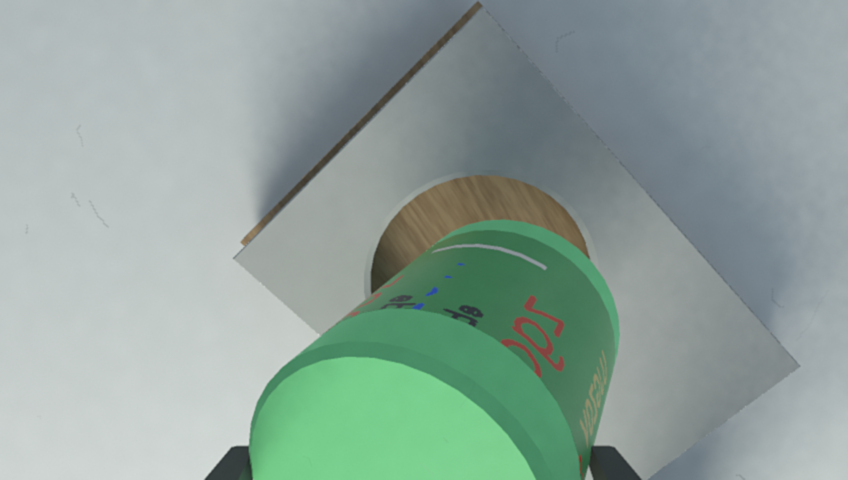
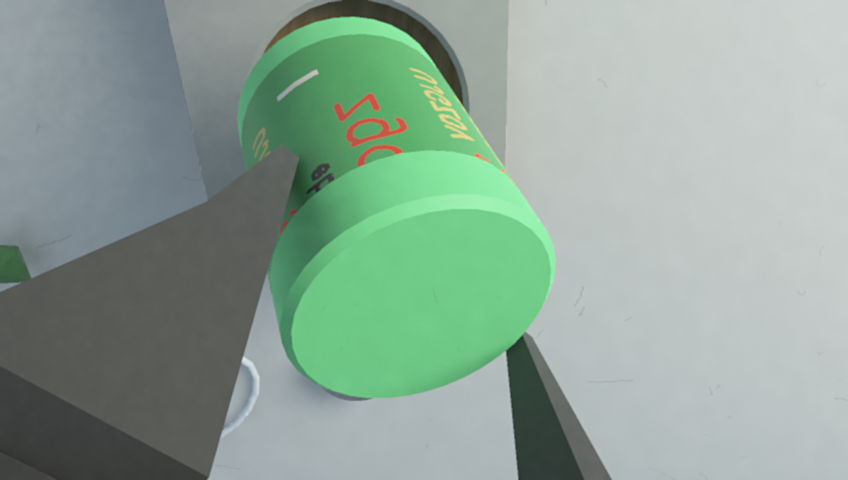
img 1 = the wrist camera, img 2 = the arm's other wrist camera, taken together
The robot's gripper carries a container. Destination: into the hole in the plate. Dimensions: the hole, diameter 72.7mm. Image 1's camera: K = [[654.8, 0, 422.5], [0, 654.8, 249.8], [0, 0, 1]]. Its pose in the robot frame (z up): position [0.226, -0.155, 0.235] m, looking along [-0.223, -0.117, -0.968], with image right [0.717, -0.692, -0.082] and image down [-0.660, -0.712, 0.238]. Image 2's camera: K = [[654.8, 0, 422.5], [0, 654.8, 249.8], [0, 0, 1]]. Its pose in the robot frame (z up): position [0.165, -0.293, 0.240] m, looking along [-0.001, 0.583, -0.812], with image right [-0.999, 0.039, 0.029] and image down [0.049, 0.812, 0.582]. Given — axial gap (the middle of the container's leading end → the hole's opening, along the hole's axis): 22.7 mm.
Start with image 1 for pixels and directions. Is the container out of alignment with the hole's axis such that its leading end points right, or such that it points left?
Right
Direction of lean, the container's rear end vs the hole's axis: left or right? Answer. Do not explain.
Left
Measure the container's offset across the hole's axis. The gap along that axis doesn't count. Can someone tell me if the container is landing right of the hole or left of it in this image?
It's landing right of it.
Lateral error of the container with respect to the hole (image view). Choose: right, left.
Right
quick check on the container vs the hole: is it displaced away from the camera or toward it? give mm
away from the camera, 4 mm
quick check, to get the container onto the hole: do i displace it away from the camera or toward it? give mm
toward the camera, 4 mm
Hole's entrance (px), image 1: (481, 285)
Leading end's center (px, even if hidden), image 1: (509, 321)
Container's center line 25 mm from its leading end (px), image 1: (484, 359)
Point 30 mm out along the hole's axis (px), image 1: (490, 324)
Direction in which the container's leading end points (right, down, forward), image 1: [0.37, -0.30, 0.88]
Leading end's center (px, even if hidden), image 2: (342, 114)
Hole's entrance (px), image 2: (358, 111)
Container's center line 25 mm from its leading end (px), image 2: (361, 160)
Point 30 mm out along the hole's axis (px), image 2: (352, 141)
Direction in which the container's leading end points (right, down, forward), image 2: [-0.30, -0.66, 0.69]
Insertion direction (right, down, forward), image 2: [-0.02, -0.48, 0.88]
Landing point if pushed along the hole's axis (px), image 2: (348, 94)
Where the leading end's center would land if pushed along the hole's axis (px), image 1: (500, 292)
